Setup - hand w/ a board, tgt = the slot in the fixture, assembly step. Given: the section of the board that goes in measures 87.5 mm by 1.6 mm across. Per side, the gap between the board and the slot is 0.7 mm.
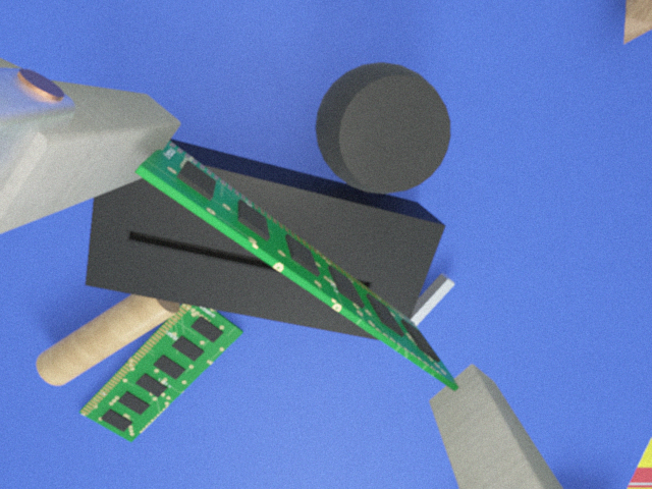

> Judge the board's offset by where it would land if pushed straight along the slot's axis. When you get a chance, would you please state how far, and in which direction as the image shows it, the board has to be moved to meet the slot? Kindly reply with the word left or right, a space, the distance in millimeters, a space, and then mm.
left 15.9 mm

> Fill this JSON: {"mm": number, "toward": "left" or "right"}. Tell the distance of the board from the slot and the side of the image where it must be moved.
{"mm": 15.9, "toward": "left"}

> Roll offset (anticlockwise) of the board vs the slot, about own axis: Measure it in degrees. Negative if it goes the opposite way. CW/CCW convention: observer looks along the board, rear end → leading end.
-26

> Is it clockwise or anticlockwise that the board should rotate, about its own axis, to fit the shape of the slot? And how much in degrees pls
26 deg anticlockwise

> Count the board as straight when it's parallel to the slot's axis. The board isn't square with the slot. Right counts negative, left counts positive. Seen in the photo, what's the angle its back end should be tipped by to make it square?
6°

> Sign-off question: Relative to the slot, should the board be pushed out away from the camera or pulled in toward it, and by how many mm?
Out away from the camera, 20.4 mm

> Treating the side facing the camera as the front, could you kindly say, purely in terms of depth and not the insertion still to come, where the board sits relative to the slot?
In front of it
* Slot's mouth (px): (255, 262)
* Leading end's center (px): (307, 246)
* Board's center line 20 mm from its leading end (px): (320, 278)
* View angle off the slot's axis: 23 deg
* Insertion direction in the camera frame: [-0.10, -0.35, 0.93]
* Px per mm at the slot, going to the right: 2.8
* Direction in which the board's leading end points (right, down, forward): [-0.19, -0.37, 0.91]
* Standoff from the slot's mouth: 35.7 mm
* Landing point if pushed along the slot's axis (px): (301, 210)
